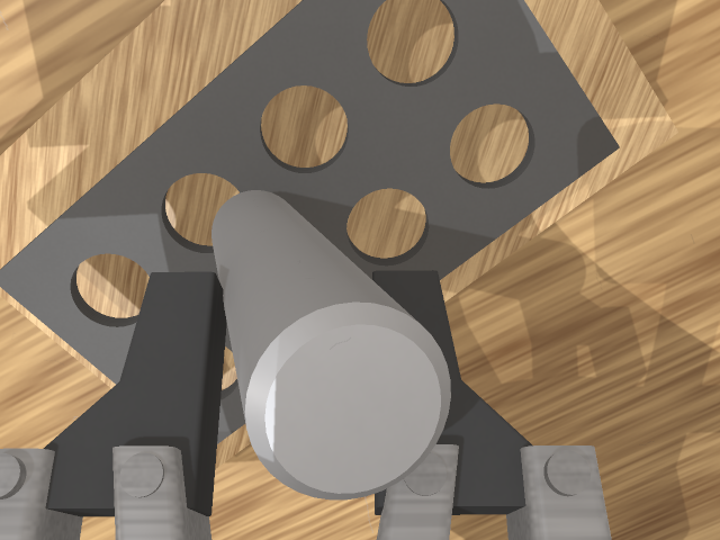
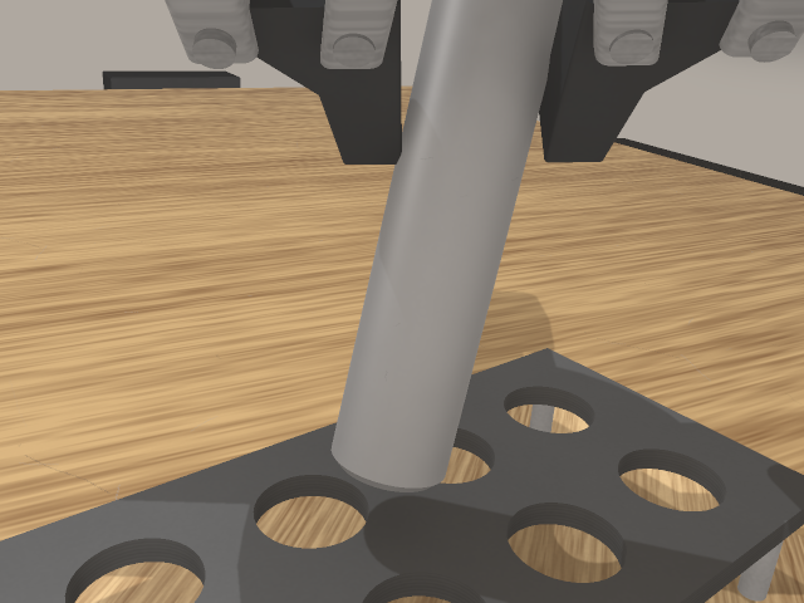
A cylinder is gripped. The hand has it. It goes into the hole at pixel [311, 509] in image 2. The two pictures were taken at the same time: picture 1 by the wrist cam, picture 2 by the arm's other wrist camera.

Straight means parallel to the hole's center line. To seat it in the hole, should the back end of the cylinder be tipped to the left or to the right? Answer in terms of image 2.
left
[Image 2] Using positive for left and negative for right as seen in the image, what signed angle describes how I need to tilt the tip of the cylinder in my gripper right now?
-10.2°
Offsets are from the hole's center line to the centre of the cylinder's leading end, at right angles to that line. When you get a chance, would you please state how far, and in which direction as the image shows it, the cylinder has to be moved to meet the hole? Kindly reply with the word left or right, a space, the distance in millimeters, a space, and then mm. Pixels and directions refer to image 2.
left 11 mm
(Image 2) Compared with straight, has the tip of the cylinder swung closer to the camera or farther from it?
closer
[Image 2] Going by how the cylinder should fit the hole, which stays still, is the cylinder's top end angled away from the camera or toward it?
The top end is angled 10.8 degrees away from the camera.
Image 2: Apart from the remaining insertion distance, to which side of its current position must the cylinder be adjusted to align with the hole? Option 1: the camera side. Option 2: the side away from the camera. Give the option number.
2
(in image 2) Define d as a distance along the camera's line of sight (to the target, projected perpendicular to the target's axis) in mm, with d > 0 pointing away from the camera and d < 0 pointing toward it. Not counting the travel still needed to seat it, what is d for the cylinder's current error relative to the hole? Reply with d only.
-2
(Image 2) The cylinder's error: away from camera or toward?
Toward the camera.
